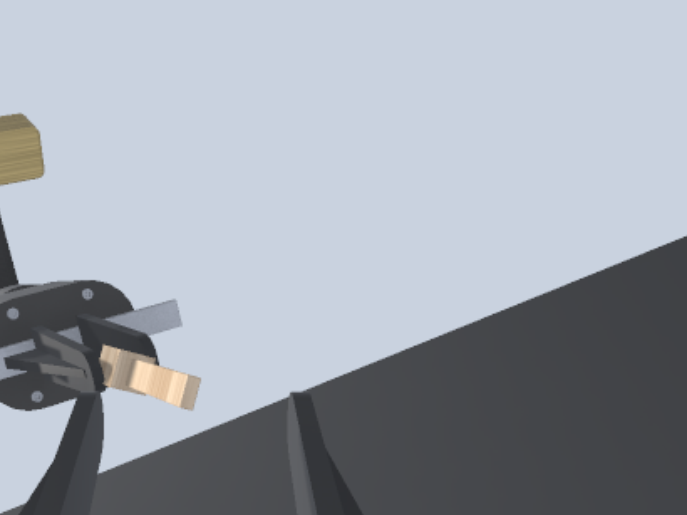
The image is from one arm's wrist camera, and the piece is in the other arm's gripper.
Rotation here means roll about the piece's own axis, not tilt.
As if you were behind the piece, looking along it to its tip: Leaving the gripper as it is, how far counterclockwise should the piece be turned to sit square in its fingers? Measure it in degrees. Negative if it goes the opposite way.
-30
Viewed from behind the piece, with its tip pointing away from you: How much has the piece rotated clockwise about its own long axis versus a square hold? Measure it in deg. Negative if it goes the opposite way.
-30
